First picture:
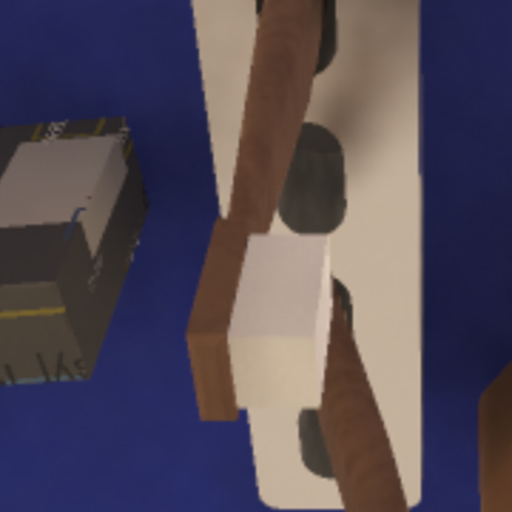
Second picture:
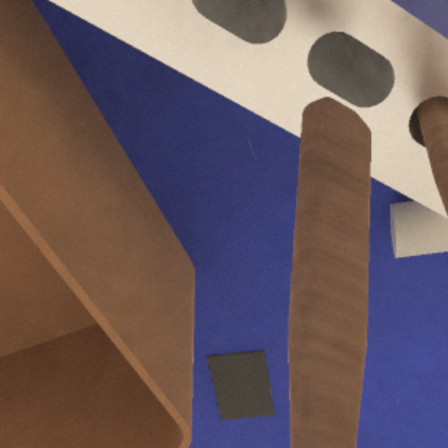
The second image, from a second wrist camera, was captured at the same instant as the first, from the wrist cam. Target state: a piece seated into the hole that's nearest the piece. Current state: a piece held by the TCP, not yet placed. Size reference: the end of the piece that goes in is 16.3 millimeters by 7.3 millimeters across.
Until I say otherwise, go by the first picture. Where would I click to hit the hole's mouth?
(309,181)
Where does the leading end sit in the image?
(303,275)
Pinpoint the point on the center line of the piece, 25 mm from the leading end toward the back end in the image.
(327,352)
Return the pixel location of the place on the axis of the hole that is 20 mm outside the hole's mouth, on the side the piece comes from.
(300,236)
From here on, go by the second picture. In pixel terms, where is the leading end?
(337,111)
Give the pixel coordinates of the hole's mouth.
(351,71)
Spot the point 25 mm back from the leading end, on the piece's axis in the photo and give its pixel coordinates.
(333,201)
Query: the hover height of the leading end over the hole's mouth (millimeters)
22.5
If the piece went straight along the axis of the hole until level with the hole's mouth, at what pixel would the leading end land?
(329,58)
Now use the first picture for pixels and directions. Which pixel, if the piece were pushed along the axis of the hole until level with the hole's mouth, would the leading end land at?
(312,212)
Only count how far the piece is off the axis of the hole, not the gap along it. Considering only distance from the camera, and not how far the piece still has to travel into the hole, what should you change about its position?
Move it closer to the camera
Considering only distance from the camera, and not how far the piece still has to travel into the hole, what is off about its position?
It is too far from the camera
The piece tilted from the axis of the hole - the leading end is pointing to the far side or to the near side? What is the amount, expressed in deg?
4° to the far side
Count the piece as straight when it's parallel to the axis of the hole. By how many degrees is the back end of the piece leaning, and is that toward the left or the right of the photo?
13°, toward the right.
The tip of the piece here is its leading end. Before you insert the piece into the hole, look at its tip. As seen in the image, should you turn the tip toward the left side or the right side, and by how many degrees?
The right side, 13 degrees
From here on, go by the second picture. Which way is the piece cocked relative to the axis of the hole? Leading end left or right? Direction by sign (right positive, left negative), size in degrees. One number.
9
